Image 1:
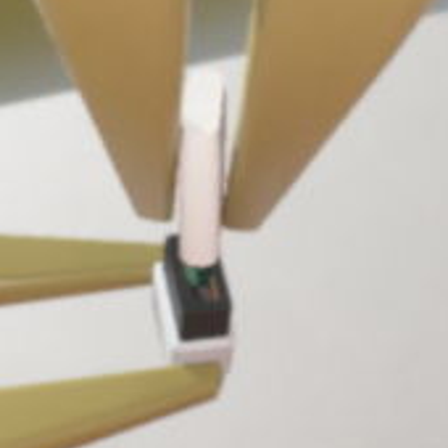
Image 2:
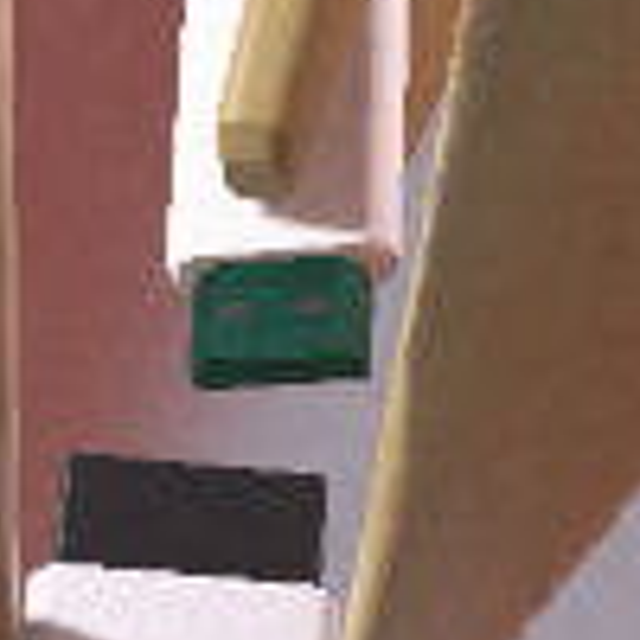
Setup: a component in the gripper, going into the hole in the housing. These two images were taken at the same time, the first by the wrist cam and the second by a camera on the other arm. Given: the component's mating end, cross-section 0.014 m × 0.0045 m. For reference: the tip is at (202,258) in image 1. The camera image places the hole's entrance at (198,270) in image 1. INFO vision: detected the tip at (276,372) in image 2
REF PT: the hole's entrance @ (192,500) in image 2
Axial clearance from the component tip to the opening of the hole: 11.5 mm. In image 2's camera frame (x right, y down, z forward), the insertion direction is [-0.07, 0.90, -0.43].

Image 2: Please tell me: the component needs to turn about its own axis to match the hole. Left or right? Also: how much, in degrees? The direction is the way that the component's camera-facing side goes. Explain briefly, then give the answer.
Across its tip, its midline runs from (189,378) to (364,365)
Matched to the hole, that would run from (186,365) to (366,378)
So it's rolled about 16° left
Final answer: right, 16°

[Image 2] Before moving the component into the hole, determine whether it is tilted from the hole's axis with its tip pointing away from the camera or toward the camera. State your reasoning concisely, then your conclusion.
Tip at (276,372)
10 mm back along its center line: (282,262)
If it were straight, that would be at (284,267)
The difference has a component of 5.2 px toward the camera
At about 7.72 px/mm, that's 5.2 / 7.72 = 0.7 mm
Its tail end leans asin(0.7 / 10) = 4° that way, so its tip points away from the camera
Final answer: away

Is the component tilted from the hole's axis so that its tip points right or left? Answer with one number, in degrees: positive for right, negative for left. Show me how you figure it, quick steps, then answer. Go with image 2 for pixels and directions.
Tip at (276,372)
10 mm back along its center line: (282,262)
If it were straight, that would be at (284,267)
The difference has a component of 2.3 px left
At about 12.63 px/mm, that's 2.3 / 12.63 = 0.2 mm
Its tail end leans asin(0.2 / 10) = 1° that way, so its tip points right
Final answer: +1

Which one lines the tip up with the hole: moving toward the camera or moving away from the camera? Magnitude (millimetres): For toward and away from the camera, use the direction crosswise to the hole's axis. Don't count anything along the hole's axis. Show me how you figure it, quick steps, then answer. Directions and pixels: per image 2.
Image 2: tip at (276,372), hole at (192,500)
Image 1: tip at (202,258), hole at (198,270)
Let g be the gap along the axis, d the offset away from image 2's camera, and s the offset to the right in image 2
s ≈ 5.6 mm
In image 2 it looks 10.5 mm out along the axis: 0.85 g - 0.53 d + 0.01 s = 10.5
In image 1 it looks 0.4 mm across the axis (right is positive): 0.96 d + 0.27 s = 0.4
Solving: g = 11.6 mm, d = -1.2 mm
Final answer: away, 1.2 mm

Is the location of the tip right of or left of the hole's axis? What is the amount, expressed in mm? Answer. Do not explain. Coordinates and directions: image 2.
right, 5.6 mm

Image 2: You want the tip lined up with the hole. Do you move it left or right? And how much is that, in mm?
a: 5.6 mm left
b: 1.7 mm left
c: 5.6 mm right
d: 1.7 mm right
a
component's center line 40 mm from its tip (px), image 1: (203,105)
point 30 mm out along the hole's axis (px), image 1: (210,170)
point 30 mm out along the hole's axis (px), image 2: (220,185)
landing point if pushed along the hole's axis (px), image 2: (267,498)
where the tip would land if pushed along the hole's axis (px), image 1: (197,294)

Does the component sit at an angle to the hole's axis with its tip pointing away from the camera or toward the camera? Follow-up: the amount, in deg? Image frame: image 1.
0°
